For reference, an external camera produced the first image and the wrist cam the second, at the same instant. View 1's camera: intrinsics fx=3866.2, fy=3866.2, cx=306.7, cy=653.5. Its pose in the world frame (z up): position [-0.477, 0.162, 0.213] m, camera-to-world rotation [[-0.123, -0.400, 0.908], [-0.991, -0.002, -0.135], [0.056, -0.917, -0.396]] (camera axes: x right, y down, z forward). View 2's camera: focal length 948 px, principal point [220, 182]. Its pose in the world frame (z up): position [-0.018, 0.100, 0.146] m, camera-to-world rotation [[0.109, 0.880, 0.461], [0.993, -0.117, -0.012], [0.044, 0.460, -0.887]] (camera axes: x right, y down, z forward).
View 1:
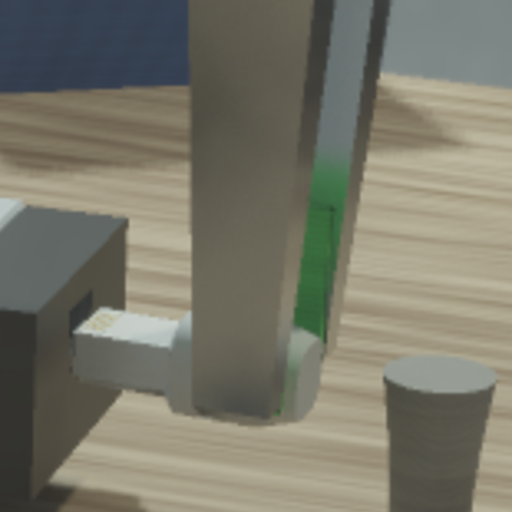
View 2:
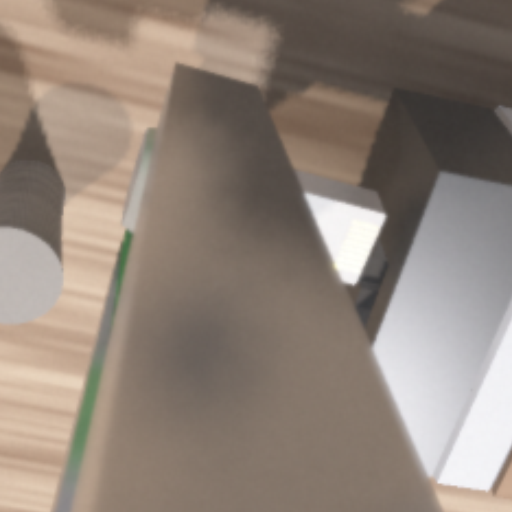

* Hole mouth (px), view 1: [80, 322]
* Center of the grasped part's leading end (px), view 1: [85, 341]
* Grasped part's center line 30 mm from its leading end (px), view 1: [283, 375]
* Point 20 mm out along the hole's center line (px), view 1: [212, 339]
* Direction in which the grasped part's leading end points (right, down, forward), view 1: [-0.96, -0.18, 0.23]
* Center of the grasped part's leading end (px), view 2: [367, 238]
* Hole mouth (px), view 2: [370, 286]
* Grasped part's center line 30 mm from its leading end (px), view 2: [161, 183]
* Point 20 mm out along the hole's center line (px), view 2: [236, 262]
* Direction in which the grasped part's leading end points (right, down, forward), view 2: [0.95, 0.26, 0.15]
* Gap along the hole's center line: 3 mm
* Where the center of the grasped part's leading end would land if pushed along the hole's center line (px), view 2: [387, 242]
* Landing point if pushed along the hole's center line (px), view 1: [66, 338]
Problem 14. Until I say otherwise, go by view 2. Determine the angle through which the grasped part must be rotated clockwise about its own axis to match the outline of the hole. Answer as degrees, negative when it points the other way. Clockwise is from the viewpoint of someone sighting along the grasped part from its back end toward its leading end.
0.0
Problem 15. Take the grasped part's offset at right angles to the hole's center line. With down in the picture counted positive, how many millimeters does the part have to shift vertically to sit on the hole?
7 mm
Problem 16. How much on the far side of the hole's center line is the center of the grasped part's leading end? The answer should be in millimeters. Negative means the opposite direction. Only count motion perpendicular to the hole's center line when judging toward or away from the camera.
-4
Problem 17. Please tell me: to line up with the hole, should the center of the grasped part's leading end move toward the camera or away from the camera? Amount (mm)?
Away, 4 mm
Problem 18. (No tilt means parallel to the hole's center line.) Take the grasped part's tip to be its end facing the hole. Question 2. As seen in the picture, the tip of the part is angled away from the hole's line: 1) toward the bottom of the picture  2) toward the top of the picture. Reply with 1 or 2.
1
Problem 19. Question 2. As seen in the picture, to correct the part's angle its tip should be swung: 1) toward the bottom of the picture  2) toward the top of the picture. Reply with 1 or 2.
2
